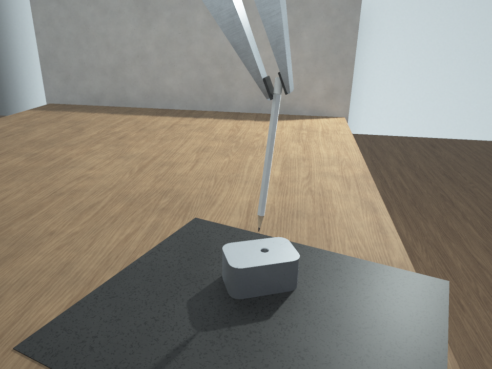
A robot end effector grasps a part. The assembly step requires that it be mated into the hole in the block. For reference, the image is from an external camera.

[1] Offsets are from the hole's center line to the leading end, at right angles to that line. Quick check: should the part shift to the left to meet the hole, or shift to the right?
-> It should shift to the right.
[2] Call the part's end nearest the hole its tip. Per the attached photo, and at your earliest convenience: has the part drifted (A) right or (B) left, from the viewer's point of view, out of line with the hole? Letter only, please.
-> B
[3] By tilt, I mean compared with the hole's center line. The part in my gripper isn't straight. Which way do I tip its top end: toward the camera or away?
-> Toward the camera.
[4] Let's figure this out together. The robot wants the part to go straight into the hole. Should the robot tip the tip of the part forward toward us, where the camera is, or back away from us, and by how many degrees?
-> Back away from us, 6.3 degrees.
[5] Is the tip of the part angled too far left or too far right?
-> Too far left
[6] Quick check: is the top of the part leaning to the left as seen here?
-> No.
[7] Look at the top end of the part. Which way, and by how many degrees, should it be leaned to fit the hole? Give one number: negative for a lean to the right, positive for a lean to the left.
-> +5.3°
